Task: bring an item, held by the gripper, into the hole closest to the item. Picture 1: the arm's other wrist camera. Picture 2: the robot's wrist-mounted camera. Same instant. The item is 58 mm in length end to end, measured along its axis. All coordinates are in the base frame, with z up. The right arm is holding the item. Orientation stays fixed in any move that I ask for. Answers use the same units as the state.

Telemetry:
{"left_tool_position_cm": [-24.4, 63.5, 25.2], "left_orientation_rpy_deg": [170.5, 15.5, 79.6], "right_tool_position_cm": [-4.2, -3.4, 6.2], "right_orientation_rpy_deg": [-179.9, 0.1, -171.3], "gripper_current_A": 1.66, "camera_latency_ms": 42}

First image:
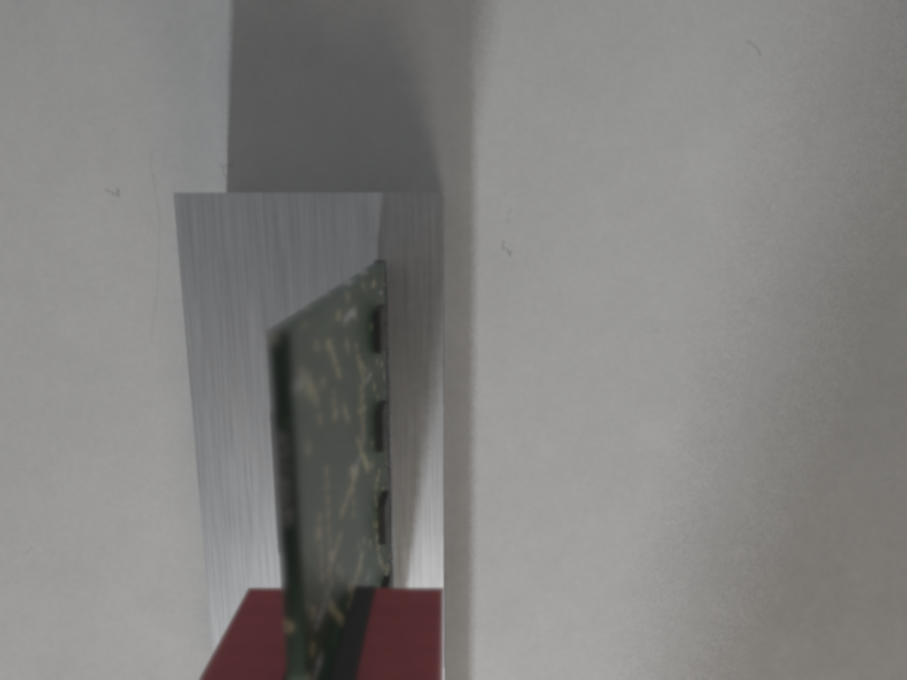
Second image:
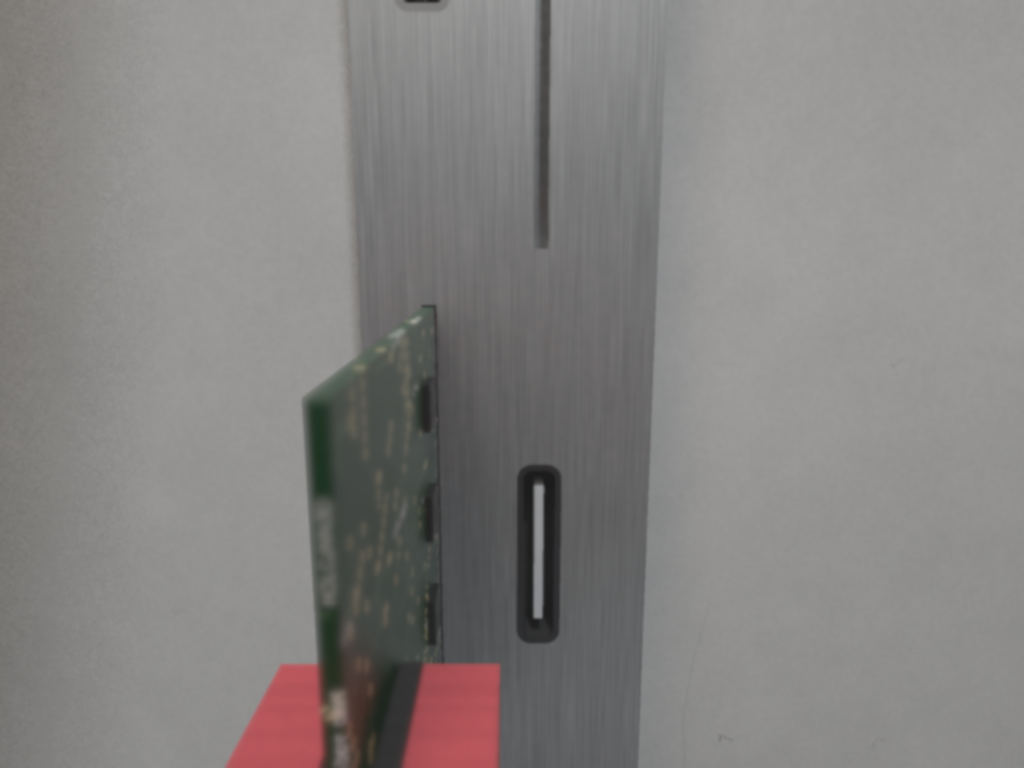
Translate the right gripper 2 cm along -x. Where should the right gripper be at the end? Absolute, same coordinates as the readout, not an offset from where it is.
[-6.2, -3.4, 6.2]
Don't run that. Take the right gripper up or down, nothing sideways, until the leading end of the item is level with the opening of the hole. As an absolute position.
[-4.2, -3.4, 6.0]
